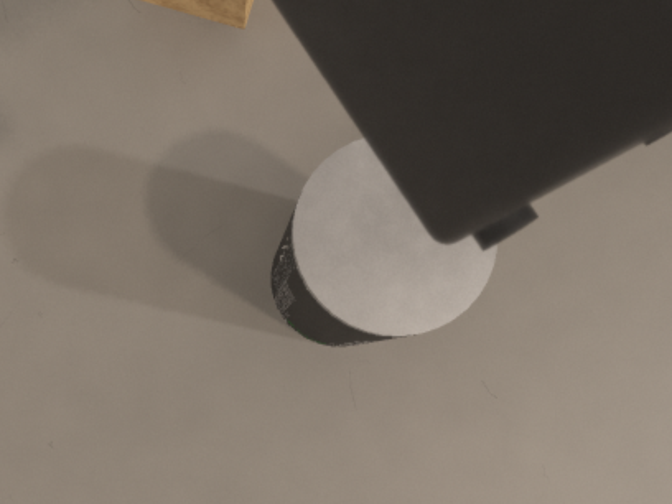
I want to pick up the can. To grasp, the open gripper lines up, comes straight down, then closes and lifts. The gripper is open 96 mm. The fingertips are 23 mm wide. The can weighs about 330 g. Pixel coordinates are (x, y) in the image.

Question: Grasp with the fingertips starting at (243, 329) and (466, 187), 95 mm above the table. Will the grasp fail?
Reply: No
